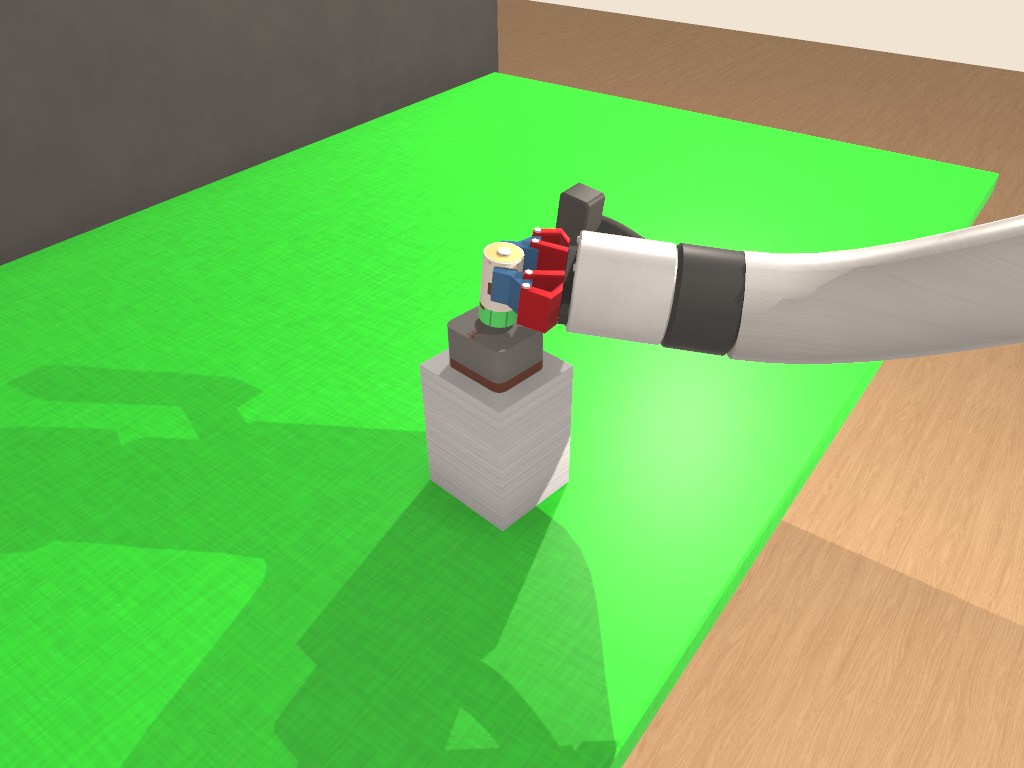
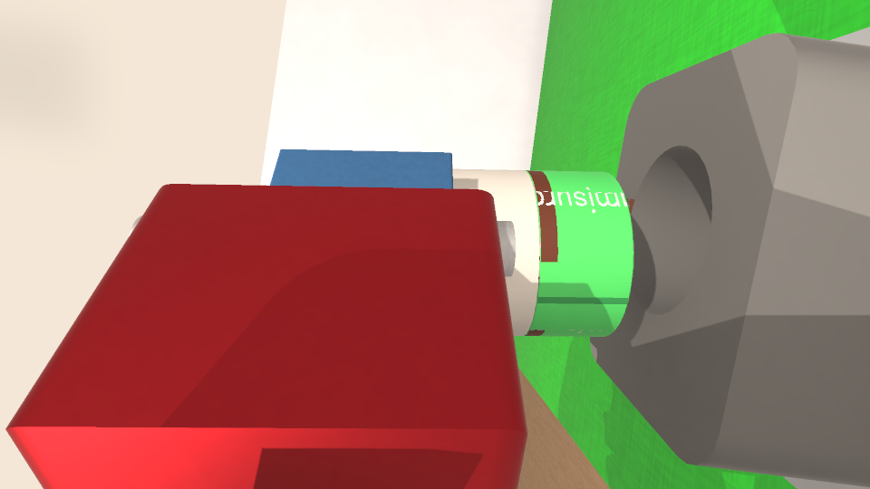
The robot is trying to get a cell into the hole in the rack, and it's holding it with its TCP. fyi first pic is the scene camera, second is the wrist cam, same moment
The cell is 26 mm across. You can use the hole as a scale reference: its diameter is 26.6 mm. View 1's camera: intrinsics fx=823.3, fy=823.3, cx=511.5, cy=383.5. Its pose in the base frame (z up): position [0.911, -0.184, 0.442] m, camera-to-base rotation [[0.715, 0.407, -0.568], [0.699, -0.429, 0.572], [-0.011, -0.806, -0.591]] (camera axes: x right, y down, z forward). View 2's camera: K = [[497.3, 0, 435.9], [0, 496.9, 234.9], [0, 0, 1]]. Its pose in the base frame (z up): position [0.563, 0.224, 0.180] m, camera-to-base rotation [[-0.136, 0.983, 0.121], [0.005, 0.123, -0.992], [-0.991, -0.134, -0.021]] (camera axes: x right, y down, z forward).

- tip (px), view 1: (497, 316)
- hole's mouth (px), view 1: (493, 324)
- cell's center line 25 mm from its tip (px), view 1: (500, 285)
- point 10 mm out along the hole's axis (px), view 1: (493, 311)
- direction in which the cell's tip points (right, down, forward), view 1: [-0.09, 0.76, 0.64]
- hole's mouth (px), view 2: (662, 230)
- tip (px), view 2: (601, 253)
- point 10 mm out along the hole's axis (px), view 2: (599, 221)
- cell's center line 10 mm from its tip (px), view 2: (539, 252)
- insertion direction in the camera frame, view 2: [0.99, 0.13, 0.02]
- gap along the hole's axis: 9 mm
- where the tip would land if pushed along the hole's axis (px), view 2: (653, 260)
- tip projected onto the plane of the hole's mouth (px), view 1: (498, 327)
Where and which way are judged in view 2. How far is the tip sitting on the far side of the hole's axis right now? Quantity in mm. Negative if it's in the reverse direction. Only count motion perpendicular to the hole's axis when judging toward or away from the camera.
+1
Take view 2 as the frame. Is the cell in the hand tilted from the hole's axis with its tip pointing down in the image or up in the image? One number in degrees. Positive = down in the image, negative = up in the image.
-7
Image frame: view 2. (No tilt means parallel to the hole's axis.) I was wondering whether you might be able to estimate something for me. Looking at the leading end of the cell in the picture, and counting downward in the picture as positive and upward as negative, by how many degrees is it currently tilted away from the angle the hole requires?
-7°
